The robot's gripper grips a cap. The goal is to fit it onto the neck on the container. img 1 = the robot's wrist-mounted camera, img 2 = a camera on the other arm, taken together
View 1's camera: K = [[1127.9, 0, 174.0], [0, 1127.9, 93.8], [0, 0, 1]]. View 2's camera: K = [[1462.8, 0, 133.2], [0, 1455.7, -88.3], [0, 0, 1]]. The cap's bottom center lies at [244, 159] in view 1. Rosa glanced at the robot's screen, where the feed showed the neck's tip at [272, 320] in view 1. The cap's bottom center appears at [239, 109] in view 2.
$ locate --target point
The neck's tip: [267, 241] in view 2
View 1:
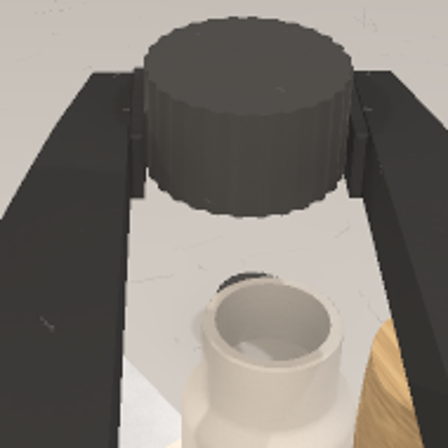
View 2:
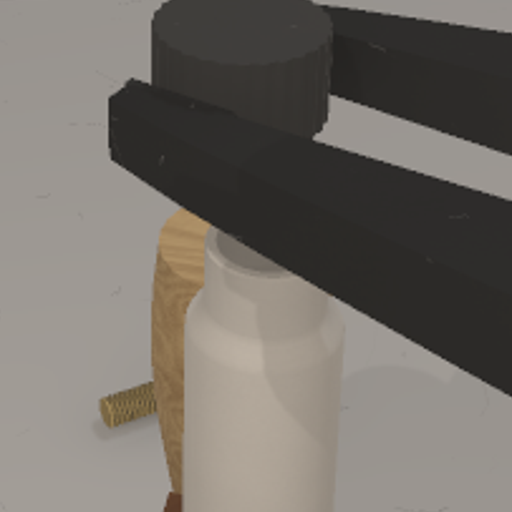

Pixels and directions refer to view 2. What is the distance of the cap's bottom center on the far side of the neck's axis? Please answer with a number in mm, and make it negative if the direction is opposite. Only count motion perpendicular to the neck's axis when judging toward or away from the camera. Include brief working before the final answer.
View 2: bottom at [239, 109], neck at [267, 241]
View 1: bottom at [244, 159], neck at [272, 320]
Let g be the gap along the axis, d the offset away from view 2's camera, and s the offset to the right in view 2
s ≈ -5.6 mm
In view 2 it looks 21.7 mm out along the axis: 0.82 g + 0.57 d + 0.01 s = 21.7
In view 1 it looks -5.5 mm across the axis (right is positive): 0.81 d + 0.59 s = -5.5
Solving: g = 28.4 mm, d = -2.7 mm
Answer: -2.7
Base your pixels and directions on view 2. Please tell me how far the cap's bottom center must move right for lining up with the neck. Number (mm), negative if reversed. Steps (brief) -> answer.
Bottom at [239, 109], neck at [267, 241]
Gap along the axis ≈ 28.4 mm
Pushed straight on, it lands at [235, 248]
Its miss has a component of 31.5 px left
Scale that way ≈ 5.64 px/mm
Offset = 31.5 / 5.64 = 5.6 mm
Answer: 5.6
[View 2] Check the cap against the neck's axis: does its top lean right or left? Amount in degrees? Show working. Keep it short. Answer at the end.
Bottom at [239, 109]
10 mm back along its center line: [241, 57]
If it were straight, that would be at [241, 57]
The difference has a component of 0.0 px left
At about 5.99 px/mm, that's 0.0 / 5.99 = 0.0 mm
Its top leans asin(0.0 / 10) = 0° that way
Answer: 0 deg
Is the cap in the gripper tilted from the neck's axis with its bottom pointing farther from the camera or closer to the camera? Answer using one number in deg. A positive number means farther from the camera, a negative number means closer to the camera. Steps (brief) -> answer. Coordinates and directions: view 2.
If it were straight, the cap would be seen about 60° from end-on
It's seen about 60° from end-on
Its top leans 60 - 60 = 0°
Answer: 0
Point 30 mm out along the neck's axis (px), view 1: [281, 163]
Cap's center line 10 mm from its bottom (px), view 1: [246, 101]
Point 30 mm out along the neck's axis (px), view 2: [273, 94]
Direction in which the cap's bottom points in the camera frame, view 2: [0.00, 0.92, 0.38]
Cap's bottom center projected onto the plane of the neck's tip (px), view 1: [239, 305]
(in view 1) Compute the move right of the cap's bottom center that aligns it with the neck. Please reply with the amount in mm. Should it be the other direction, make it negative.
5.4
